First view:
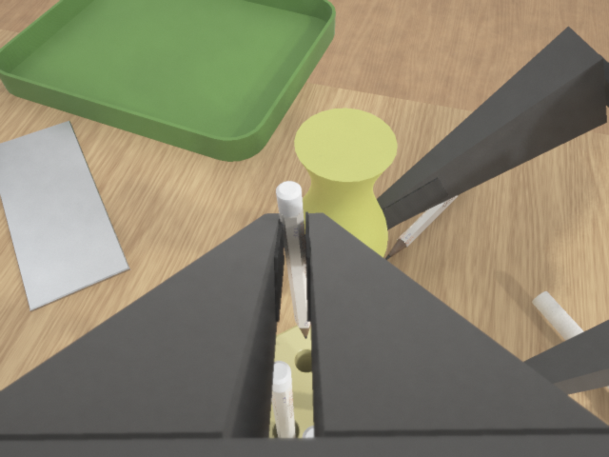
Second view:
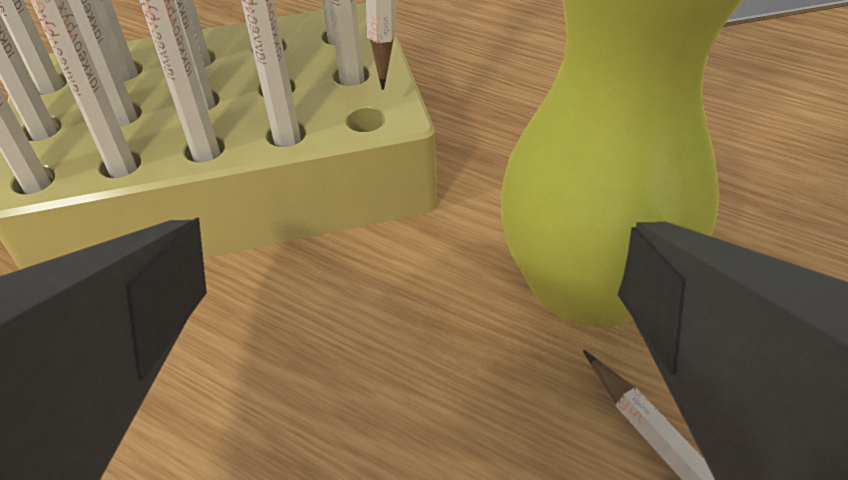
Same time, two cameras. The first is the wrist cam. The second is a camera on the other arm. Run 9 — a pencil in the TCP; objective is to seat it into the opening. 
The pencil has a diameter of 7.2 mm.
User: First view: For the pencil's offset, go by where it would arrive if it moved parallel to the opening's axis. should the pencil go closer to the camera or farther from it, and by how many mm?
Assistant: closer to the camera, 5.6 mm
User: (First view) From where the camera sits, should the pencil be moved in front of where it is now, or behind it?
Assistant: in front
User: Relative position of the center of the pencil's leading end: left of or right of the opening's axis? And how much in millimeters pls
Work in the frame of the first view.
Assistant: Left, 0.2 mm
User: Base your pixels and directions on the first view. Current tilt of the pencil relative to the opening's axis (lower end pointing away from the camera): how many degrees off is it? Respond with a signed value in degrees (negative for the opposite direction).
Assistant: -3
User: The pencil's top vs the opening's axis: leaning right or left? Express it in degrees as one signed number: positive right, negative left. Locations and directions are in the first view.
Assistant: -3
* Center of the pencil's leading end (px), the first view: (306, 338)
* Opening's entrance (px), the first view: (306, 360)
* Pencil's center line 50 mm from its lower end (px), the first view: (298, 273)
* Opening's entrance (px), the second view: (365, 118)
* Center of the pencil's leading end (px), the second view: (382, 89)
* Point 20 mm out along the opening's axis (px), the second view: (358, 55)
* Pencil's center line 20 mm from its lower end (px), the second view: (381, 18)
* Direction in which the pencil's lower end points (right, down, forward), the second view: [-0.02, 0.71, 0.70]
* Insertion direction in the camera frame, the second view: [0.04, 0.68, 0.73]
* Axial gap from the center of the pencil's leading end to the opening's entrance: 10.4 mm
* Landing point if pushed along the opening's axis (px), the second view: (385, 121)
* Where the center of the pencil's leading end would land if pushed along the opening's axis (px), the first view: (306, 348)
